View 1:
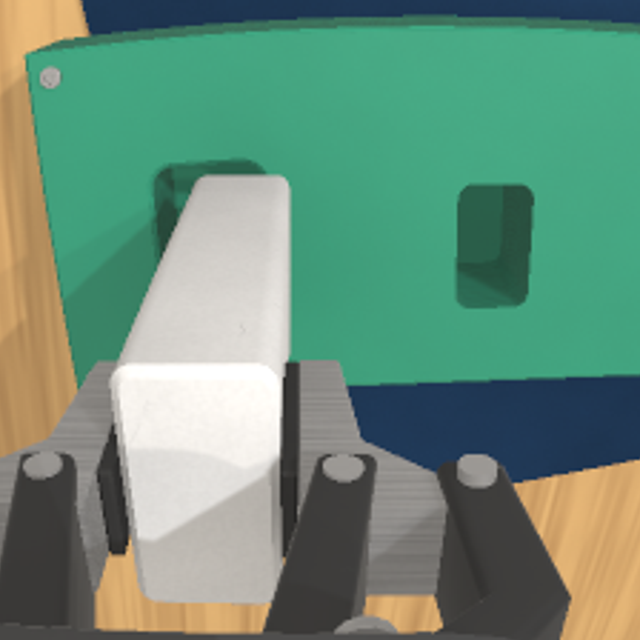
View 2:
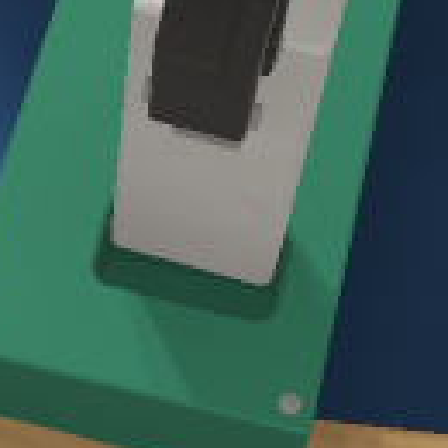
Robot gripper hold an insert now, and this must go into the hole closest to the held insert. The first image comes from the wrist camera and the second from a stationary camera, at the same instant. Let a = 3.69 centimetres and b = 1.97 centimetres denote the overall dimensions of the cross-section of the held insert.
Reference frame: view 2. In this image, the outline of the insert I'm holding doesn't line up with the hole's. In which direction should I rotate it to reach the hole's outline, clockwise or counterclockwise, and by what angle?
Counterclockwise, 3°.
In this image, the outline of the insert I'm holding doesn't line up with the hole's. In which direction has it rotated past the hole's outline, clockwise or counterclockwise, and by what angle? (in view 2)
Clockwise, 3°.
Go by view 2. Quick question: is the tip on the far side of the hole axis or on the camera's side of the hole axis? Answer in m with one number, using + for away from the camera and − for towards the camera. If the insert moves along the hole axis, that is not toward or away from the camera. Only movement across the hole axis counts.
0.0064
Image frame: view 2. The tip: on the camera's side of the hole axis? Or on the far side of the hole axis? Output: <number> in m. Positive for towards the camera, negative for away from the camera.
-0.0064
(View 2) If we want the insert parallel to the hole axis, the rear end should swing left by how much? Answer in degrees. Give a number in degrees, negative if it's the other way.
0
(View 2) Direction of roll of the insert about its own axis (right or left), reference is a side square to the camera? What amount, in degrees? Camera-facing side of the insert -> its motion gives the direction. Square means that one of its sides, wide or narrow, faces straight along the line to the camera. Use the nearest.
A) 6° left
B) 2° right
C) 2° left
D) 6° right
A
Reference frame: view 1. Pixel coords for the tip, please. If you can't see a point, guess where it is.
(243, 257)
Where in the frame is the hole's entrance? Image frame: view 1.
(214, 257)
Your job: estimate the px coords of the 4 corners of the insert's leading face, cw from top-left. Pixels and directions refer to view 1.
(200, 180), (283, 179), (284, 329), (207, 330)
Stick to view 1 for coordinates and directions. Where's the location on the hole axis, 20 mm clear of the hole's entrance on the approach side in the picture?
(204, 293)
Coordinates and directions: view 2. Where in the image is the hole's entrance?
(191, 255)
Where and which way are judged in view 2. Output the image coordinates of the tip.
(198, 231)
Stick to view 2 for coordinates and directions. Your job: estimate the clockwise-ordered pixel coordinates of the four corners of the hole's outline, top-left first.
(115, 191), (292, 232), (272, 322), (89, 279)
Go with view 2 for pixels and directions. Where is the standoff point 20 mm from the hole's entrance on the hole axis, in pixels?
(200, 208)
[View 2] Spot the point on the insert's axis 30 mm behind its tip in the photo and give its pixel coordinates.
(212, 158)
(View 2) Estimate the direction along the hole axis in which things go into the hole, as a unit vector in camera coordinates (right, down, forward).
[0.02, 0.51, 0.86]
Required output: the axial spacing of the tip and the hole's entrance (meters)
0.0002 m
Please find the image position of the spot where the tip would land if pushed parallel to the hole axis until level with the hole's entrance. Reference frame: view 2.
(198, 232)
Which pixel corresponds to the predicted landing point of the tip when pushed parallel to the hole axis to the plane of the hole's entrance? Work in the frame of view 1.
(243, 256)
